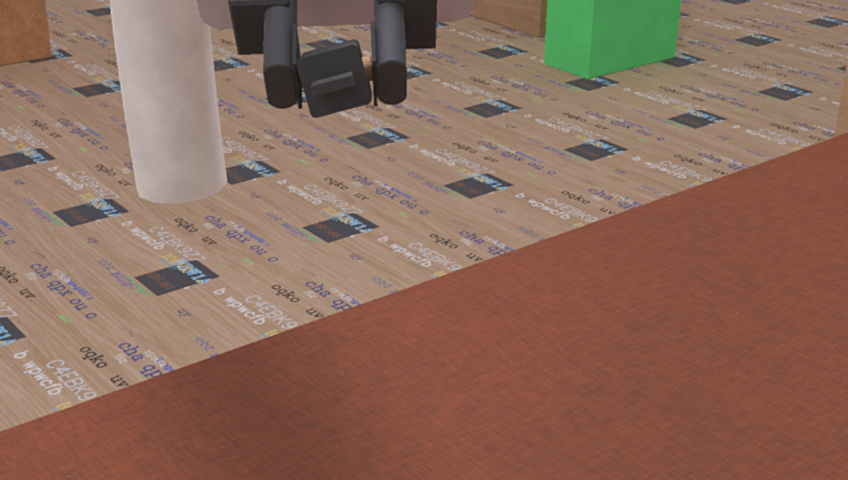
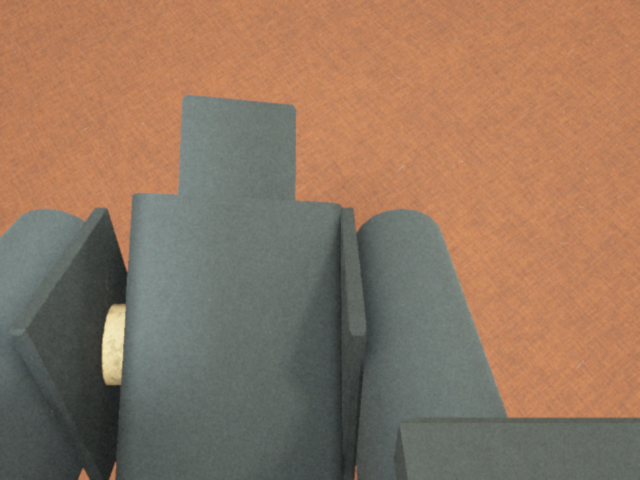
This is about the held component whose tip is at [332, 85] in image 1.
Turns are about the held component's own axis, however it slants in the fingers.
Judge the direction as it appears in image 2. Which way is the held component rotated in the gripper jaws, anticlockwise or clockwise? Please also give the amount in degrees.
clockwise, 13°
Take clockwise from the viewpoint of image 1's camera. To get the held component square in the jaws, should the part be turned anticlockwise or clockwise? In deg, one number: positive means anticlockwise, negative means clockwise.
-13
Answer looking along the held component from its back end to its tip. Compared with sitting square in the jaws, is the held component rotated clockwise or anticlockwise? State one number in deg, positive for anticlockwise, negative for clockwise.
-13
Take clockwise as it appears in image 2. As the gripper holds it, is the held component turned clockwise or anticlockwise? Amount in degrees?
clockwise, 13°
